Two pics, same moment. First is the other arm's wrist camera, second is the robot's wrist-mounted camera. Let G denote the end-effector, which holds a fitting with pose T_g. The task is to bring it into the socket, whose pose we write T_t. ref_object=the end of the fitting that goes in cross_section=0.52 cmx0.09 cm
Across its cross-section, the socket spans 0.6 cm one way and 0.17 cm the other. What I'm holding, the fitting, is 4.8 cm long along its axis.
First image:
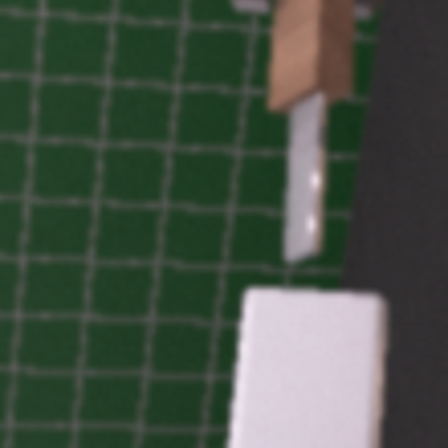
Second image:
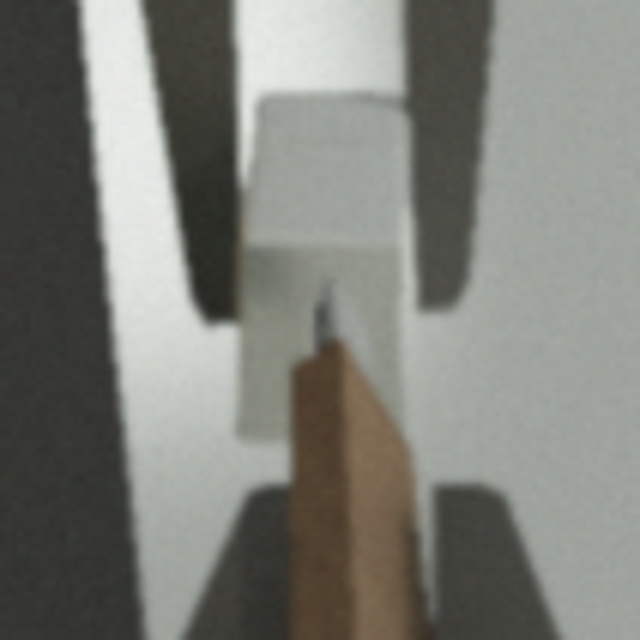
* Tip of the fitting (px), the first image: [302, 256]
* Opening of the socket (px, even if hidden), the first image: [318, 315]
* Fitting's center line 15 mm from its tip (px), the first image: [309, 93]
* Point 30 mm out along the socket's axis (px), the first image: [343, 12]
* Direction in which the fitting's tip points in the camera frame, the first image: [-0.02, 0.91, -0.42]
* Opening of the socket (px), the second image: [322, 344]
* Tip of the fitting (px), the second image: [346, 308]
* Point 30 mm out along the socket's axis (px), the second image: [312, 616]
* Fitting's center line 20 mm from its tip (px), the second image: [354, 454]
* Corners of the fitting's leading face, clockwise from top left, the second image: [321, 280], [333, 273], [371, 335], [359, 342]
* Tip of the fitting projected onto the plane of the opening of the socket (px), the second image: [346, 279]
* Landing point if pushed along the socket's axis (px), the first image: [298, 299]

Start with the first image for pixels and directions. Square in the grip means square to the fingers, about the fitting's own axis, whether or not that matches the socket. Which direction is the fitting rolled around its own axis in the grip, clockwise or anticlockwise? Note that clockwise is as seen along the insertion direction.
Anticlockwise

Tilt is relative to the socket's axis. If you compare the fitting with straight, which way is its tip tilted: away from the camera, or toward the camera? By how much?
Away from the camera, 4 degrees

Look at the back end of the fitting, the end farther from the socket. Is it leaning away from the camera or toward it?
Toward it

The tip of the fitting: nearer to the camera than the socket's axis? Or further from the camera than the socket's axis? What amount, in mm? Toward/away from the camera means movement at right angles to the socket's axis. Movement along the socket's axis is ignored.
4.9 mm nearer

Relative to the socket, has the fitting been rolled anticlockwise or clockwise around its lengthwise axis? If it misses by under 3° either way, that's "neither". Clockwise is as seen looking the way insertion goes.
Anticlockwise

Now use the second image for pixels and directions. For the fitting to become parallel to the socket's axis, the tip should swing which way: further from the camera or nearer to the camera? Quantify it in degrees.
4° nearer
